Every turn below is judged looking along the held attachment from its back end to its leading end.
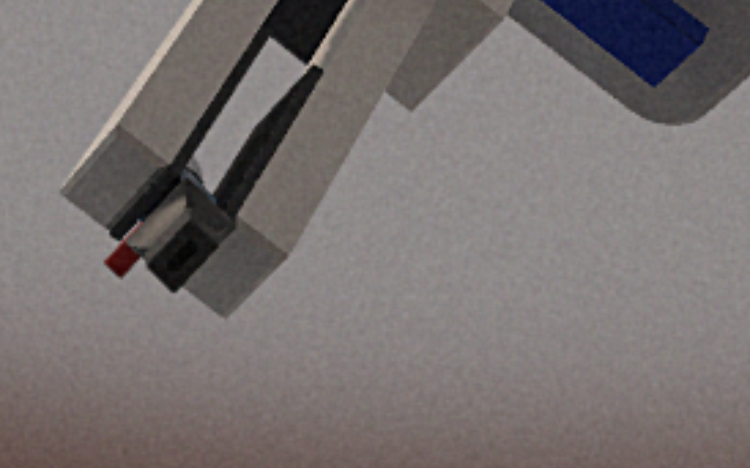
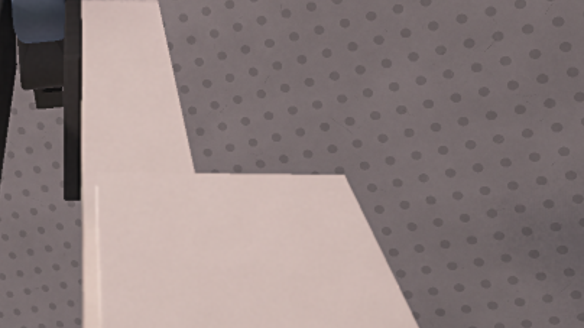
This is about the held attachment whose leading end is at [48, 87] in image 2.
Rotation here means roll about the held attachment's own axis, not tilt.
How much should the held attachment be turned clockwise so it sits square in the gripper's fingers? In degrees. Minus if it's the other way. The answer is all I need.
5.9

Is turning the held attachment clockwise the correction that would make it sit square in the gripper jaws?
yes
